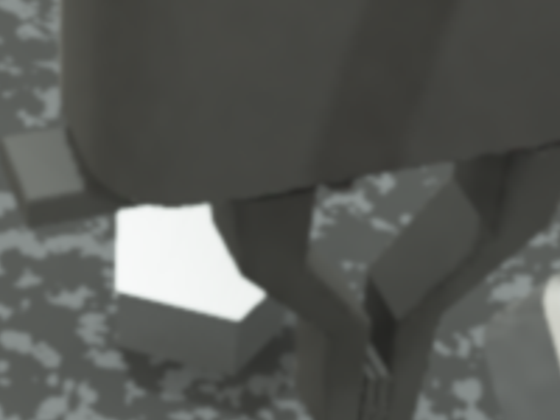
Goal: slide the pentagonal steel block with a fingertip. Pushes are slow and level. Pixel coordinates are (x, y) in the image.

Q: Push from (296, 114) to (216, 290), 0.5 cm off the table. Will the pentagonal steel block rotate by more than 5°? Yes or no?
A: No
